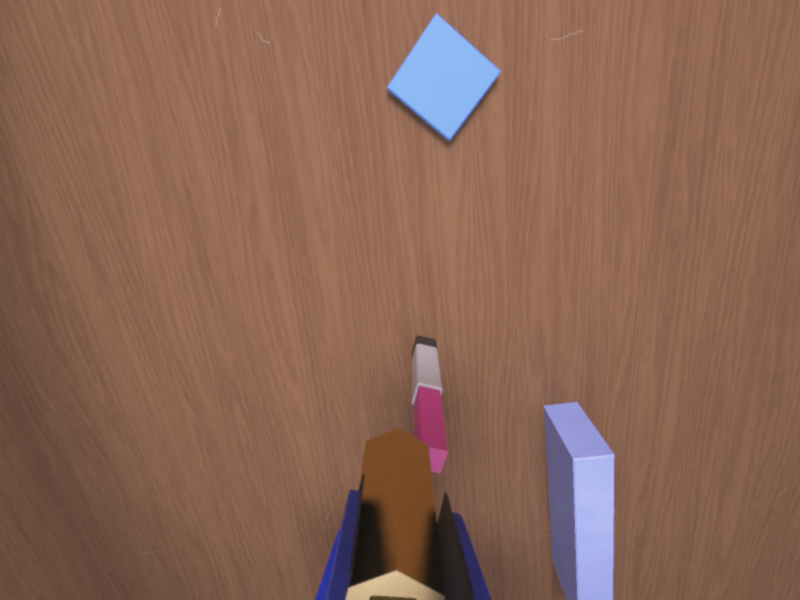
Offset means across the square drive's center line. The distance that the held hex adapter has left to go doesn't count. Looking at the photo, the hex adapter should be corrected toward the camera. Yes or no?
No

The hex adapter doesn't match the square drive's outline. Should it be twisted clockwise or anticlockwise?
clockwise

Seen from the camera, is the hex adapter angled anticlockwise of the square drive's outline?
Yes

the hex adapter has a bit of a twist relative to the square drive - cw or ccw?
ccw

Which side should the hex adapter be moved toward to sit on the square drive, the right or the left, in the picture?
right

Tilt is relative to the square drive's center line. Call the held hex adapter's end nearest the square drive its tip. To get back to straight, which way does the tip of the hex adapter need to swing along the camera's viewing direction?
Toward the camera

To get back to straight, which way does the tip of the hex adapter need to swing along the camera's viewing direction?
Toward the camera

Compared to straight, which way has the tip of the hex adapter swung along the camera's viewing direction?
Away from the camera

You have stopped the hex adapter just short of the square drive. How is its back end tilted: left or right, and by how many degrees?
Right, 2°

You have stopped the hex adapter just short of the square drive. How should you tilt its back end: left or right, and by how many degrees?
Left, 2°

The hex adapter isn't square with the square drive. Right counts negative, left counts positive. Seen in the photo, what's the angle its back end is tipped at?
-2°
